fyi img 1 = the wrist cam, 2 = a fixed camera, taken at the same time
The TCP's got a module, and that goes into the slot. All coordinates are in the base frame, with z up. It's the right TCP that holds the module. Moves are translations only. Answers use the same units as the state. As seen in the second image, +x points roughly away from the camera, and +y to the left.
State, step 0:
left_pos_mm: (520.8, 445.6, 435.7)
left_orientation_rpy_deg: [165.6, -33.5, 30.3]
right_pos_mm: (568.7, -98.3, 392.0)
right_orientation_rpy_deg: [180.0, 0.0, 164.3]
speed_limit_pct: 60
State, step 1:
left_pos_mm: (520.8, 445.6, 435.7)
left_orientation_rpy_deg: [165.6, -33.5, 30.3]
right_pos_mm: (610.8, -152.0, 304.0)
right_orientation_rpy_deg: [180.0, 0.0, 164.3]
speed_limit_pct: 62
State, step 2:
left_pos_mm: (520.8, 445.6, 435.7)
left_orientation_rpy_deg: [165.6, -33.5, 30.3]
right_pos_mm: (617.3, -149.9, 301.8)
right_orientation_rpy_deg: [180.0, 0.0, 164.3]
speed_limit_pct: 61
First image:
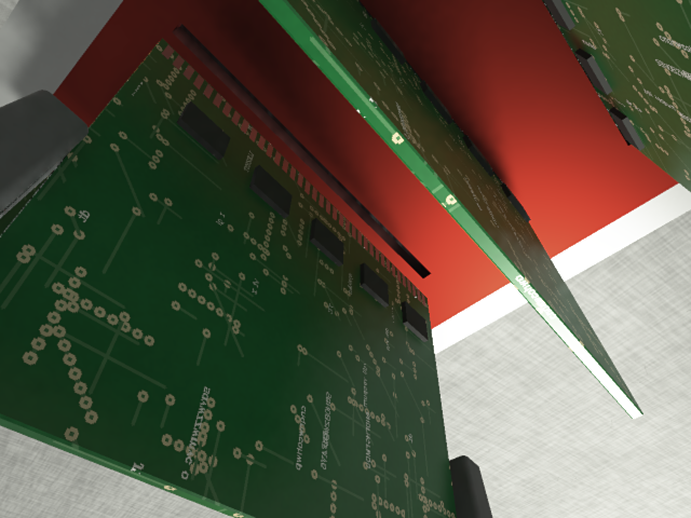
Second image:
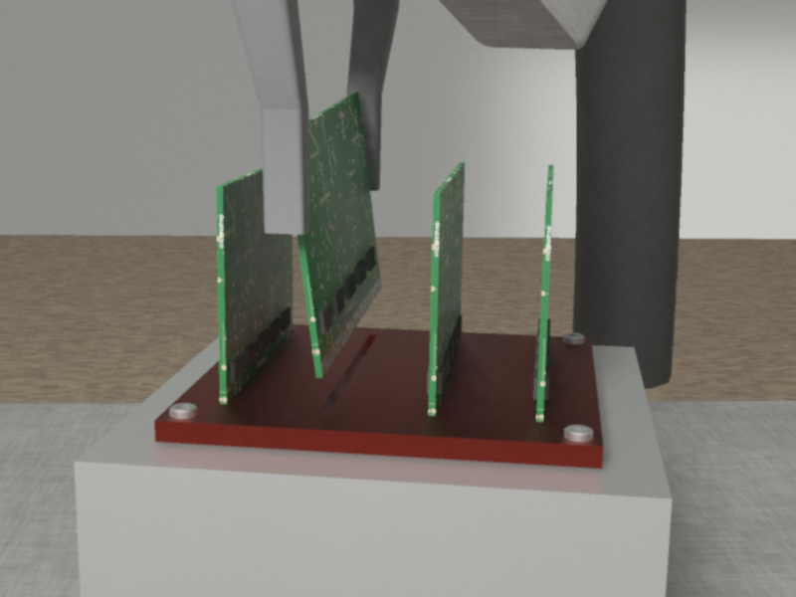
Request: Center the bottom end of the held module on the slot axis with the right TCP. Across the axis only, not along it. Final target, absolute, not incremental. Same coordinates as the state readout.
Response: (617.3, -149.9, 301.8)
